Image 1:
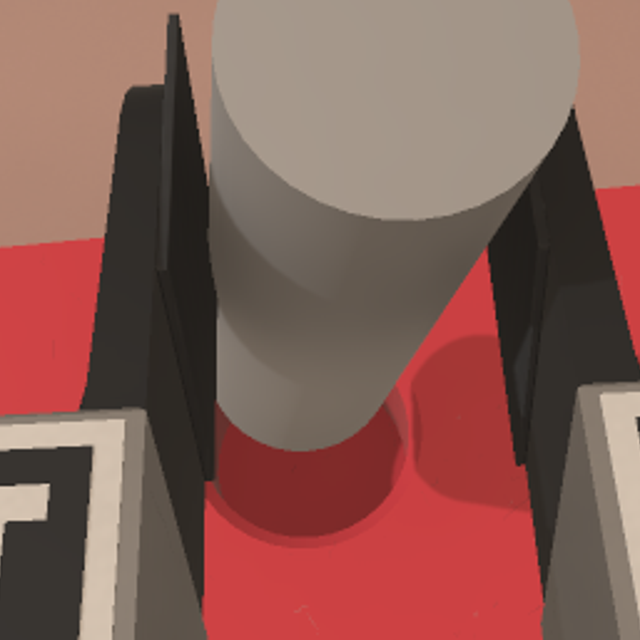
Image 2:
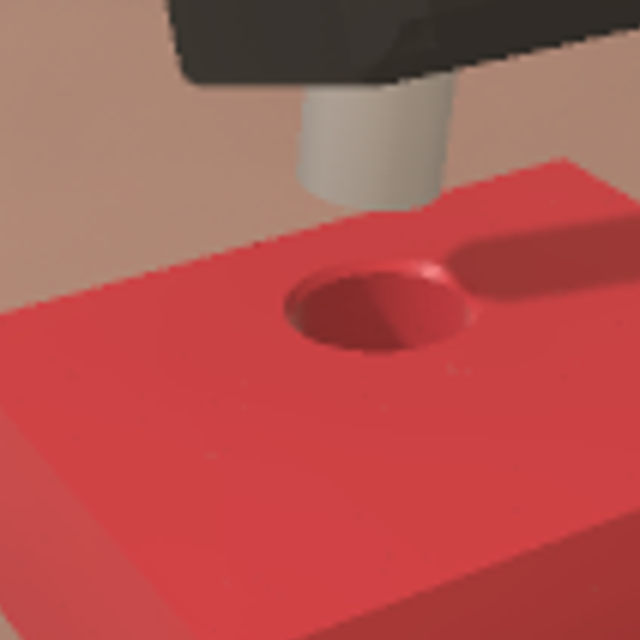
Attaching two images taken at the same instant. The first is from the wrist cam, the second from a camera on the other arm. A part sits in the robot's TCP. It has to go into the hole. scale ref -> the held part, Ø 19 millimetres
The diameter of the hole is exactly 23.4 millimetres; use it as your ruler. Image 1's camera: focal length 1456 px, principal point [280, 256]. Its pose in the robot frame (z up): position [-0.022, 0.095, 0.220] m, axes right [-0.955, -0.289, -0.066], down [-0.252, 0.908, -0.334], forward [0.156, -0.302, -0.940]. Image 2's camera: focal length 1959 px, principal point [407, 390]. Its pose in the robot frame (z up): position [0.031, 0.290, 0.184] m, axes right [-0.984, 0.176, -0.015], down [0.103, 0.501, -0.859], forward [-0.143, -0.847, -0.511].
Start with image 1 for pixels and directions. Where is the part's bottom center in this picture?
[299, 358]
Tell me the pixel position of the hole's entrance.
[303, 430]
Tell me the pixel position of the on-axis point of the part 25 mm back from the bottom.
[318, 296]
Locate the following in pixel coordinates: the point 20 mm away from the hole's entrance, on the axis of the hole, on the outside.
[293, 385]
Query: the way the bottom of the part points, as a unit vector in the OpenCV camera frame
[-0.05, 0.28, 0.96]
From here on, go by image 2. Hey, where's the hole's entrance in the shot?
[382, 303]
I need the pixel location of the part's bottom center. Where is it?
[369, 179]
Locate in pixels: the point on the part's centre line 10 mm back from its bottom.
[377, 108]
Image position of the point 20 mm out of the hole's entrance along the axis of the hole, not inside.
[378, 165]
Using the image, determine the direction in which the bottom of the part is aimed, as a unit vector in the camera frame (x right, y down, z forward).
[-0.12, 0.85, 0.51]
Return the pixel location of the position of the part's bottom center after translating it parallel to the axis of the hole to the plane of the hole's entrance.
[372, 291]
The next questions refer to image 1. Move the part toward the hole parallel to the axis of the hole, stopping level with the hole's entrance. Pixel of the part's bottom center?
[307, 397]
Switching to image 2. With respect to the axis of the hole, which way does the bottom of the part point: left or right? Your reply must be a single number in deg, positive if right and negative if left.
-8
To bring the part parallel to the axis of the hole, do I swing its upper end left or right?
Left
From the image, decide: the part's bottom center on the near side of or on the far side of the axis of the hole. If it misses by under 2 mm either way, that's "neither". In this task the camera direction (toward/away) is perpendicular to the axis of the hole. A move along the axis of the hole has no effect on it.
Far side
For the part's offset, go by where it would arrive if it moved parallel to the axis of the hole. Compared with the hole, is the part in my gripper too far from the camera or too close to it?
It's too far from the camera.
